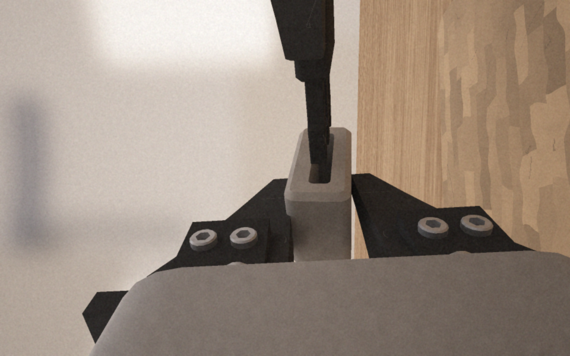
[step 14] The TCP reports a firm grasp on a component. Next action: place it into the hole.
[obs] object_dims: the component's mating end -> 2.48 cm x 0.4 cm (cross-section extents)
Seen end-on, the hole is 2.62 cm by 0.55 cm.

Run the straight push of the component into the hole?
Yes. It's lined up and straight, so slide it straight in.
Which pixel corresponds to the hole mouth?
(322, 155)
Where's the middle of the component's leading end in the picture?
(321, 141)
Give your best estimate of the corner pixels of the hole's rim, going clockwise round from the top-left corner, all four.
(316, 133), (334, 133), (330, 183), (307, 183)
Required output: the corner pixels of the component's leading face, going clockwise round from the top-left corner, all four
(317, 123), (331, 123), (327, 164), (310, 164)
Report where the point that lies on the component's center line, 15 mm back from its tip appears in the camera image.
(319, 88)
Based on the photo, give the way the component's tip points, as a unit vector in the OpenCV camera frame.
[0.11, 0.83, 0.54]
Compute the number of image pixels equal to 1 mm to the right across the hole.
3.7
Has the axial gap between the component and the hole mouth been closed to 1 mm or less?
No
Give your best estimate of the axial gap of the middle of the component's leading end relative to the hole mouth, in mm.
4.4
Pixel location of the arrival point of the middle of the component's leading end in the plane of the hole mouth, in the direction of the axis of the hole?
(322, 155)
